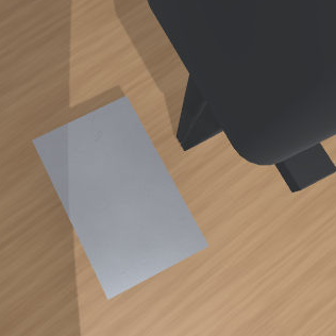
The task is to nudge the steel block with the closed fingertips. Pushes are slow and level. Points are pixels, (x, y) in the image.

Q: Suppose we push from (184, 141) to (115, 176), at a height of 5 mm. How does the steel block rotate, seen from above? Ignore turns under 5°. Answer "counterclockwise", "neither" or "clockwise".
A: counterclockwise
